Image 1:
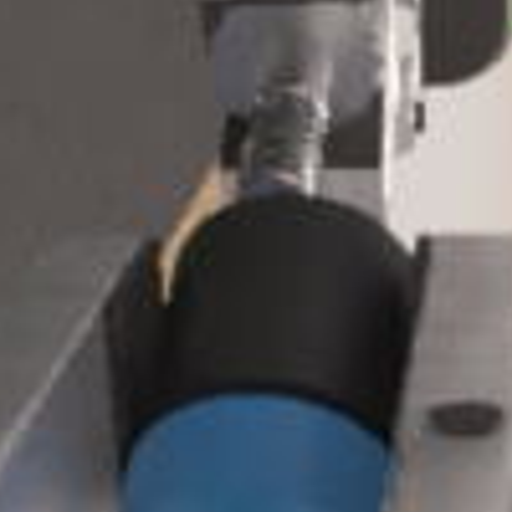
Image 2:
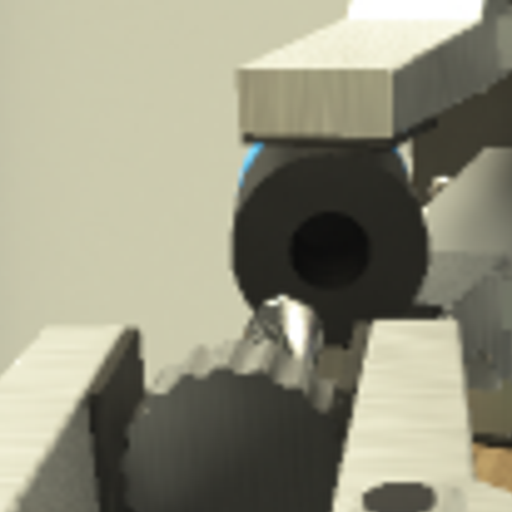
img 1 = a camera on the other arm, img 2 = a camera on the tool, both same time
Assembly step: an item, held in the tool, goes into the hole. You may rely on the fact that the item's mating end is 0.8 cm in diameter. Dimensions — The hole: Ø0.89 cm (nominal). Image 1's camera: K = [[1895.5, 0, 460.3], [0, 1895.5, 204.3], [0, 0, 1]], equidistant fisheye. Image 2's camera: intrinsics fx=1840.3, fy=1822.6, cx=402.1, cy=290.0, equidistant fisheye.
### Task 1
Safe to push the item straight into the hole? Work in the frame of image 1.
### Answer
Not yet. Swing the item's tail end 7° to the near side, pivoting on its tip. Move the item 3.1 mm right and 5.9 mm to the near side. Then push it straight in.
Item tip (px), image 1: x=274, y=210
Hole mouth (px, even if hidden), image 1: x=297, y=290
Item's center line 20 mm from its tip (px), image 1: x=289, y=106
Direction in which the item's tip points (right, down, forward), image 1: [0.01, 0.54, -0.84]
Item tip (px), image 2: x=285, y=334
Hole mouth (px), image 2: x=330, y=251
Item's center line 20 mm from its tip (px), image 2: x=260, y=404
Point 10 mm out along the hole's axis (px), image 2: x=332, y=272
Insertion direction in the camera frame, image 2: [-0.06, -0.25, 0.97]
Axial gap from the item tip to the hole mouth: 17.2 mm
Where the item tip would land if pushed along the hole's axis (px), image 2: x=285, y=291
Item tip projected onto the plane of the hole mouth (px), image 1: x=253, y=333
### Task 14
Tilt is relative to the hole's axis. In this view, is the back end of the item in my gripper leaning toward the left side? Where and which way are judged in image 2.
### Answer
Yes
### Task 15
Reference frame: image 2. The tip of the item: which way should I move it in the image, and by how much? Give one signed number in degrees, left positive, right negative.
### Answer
6°
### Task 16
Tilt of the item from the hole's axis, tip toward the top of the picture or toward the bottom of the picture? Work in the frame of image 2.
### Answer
Up
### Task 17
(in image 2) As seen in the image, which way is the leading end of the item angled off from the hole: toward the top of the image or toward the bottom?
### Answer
top
